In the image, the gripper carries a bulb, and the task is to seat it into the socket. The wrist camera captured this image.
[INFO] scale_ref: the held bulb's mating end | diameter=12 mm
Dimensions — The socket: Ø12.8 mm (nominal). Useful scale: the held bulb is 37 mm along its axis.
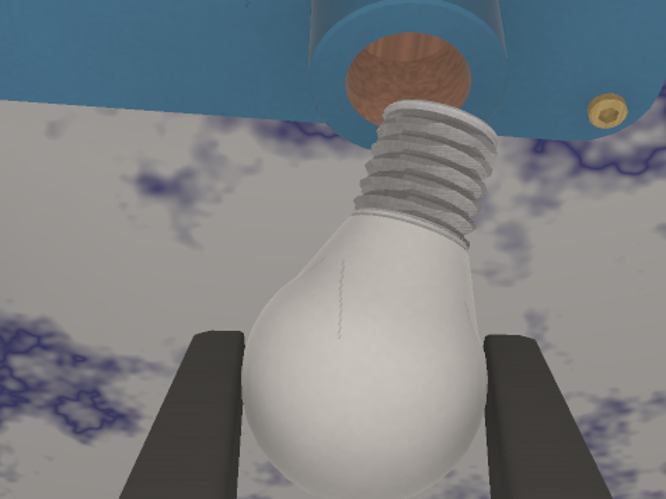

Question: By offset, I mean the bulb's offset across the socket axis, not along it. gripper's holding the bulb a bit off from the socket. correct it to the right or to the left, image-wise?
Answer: to the left

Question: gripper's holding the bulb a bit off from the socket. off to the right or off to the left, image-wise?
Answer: to the right

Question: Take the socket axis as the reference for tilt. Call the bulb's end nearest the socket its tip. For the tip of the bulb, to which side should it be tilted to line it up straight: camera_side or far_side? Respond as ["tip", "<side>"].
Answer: ["tip", "far_side"]

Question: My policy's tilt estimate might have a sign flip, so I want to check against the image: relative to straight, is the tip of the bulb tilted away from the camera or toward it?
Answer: The tip is tilted toward the camera.

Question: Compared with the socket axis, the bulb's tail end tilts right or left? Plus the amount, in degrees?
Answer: 20.1° left

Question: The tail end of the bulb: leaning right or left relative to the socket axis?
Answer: left

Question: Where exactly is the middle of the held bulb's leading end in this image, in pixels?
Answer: (442, 124)

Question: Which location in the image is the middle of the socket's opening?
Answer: (408, 83)

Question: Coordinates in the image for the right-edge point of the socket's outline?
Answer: (471, 78)

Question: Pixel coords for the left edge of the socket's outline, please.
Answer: (345, 88)

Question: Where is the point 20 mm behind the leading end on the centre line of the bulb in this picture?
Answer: (382, 319)

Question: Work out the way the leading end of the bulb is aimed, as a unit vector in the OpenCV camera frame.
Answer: [0.31, -0.92, 0.24]

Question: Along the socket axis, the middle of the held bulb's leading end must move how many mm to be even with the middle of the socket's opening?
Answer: 6.6 mm

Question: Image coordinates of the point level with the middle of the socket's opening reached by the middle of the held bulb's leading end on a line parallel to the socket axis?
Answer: (438, 82)

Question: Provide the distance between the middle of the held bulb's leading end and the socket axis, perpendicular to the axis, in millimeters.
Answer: 3.1
